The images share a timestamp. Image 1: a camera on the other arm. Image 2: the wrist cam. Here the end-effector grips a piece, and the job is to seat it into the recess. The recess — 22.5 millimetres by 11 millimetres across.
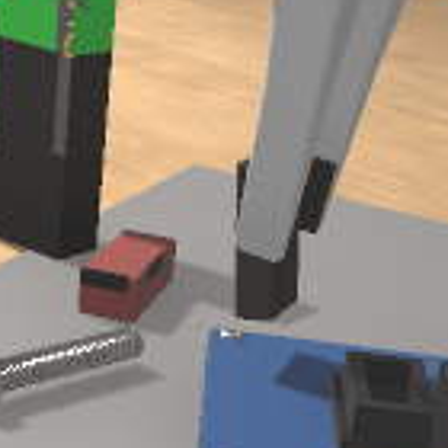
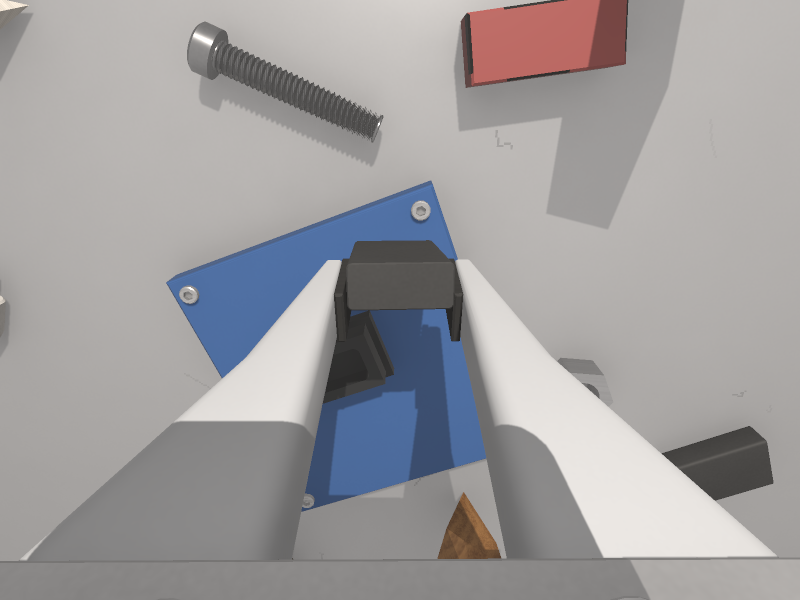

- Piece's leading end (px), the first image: (266, 308)
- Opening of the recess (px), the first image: (391, 380)
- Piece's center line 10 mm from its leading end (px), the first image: (267, 267)
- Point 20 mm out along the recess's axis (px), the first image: (409, 294)
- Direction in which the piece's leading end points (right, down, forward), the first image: [-0.01, 0.92, 0.39]
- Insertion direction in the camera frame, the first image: [-0.12, 0.87, 0.48]
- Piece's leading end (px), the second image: (394, 258)
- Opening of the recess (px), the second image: (328, 374)
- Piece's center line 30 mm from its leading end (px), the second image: (399, 280)
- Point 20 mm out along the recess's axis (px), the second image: (318, 415)
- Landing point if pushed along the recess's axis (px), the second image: (394, 256)
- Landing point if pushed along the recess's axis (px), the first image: (265, 313)

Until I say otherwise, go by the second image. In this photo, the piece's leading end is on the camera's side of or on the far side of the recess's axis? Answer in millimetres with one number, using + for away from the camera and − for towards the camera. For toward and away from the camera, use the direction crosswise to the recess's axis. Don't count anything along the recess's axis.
-39.2

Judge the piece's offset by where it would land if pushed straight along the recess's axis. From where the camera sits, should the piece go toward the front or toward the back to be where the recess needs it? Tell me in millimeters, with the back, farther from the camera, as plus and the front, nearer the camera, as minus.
+39.2 mm

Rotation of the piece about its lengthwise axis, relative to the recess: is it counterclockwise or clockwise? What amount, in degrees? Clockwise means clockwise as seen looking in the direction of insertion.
Clockwise, 20°

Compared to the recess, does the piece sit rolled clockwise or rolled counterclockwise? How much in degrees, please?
Clockwise, 20°

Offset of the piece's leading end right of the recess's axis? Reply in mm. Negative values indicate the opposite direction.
12.2

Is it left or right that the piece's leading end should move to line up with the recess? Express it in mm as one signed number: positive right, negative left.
-12.2

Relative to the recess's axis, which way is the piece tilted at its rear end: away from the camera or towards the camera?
Towards

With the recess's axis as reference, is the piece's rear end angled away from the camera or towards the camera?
Towards

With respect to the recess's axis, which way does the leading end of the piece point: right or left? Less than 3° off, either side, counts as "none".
none

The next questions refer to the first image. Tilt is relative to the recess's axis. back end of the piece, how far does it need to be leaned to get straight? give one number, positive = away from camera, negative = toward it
-4°

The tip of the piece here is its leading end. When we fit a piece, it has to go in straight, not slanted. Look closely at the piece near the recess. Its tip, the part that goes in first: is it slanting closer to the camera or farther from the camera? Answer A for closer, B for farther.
A
